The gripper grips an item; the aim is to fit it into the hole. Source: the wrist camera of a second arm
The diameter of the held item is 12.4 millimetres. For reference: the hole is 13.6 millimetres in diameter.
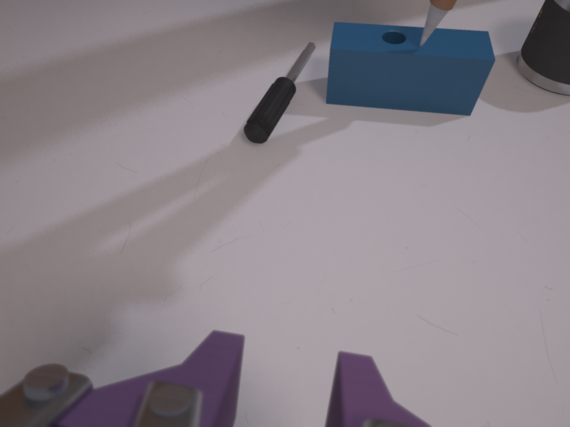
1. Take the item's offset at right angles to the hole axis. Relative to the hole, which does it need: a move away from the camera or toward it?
away

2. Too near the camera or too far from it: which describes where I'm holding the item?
Too near the camera.

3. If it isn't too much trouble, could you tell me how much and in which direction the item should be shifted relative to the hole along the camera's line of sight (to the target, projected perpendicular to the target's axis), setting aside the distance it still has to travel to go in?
8.1 mm away from the camera

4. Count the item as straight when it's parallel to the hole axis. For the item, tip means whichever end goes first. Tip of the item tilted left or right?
Left

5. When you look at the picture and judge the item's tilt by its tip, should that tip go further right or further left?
The tip should go further right.

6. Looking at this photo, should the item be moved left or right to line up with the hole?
It should be moved left.

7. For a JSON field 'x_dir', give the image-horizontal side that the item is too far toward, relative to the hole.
right
